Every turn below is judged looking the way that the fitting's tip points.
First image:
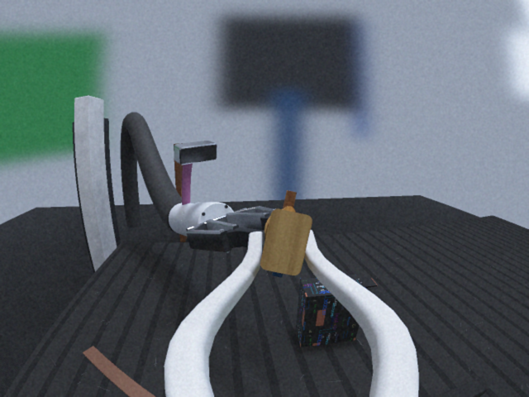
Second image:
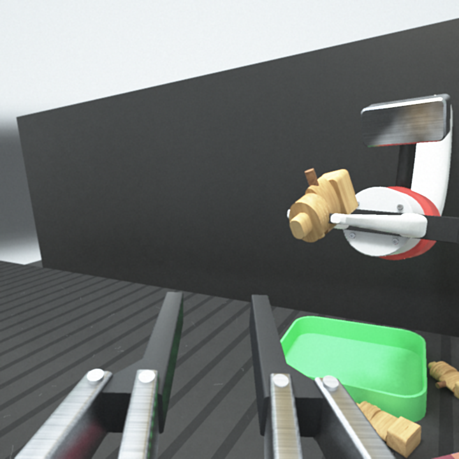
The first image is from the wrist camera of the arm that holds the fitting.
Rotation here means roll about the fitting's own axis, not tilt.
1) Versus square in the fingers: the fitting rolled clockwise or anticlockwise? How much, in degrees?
15 degrees clockwise
